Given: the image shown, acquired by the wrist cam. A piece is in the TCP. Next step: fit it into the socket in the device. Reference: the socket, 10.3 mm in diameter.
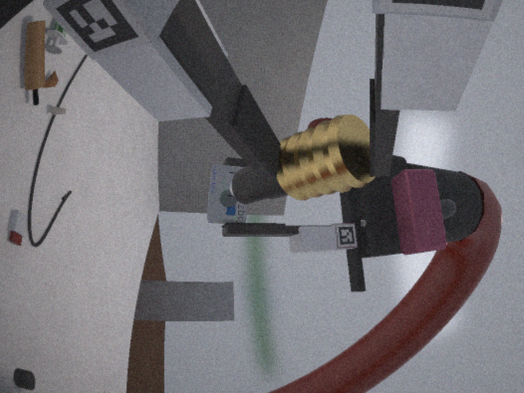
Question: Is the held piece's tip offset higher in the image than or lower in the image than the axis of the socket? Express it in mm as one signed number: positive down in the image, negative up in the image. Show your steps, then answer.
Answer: Tip at [237, 188], socket at [228, 198]
Gap along the axis ≈ 18.8 mm
Pushed straight in, it lands at [235, 198]
Its miss has a component of 1.1 px up in the image
Scale that way ≈ 1.75 px/mm
Offset = 1.1 / 1.75 = 0.6 mm
Answer: -0.6
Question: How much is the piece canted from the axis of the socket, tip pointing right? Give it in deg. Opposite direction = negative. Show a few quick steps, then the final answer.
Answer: Tip at [237, 188]
50 mm back along its center line: [308, 164]
If it were straight, that would be at [245, 148]
The difference has a component of 66.6 px right
At about 2.69 px/mm, that's 66.6 / 2.69 = 24.8 mm
Its rear end leans asin(24.8 / 50) = 30° that way, so its tip points left
Answer: -30
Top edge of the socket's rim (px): [229, 189]
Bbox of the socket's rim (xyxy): [219, 189, 237, 207]
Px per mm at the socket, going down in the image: 1.8
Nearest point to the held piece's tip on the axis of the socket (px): [229, 188]
